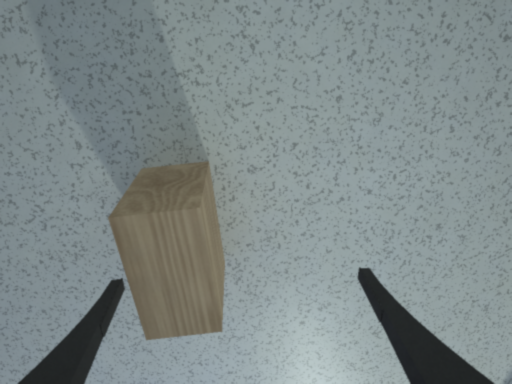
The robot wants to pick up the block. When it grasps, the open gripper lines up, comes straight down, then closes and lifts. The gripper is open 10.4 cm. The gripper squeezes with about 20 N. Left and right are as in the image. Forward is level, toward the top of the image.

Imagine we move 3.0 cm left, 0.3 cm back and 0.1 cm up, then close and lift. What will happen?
The fingers miss it, and close on air.

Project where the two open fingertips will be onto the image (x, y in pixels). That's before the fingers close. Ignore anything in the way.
(53, 292) and (291, 280)

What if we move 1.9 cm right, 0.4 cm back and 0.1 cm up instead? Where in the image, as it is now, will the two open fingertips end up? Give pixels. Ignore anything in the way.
(169, 290) and (399, 279)

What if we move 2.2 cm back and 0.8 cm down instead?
(135, 307) and (347, 297)

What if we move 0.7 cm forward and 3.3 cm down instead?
(140, 230) and (339, 222)

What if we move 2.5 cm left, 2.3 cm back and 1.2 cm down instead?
(85, 306) and (295, 296)

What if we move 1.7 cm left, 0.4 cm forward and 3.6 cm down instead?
(110, 233) and (306, 225)

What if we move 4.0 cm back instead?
(137, 349) and (348, 338)

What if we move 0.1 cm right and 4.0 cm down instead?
(147, 235) and (337, 227)
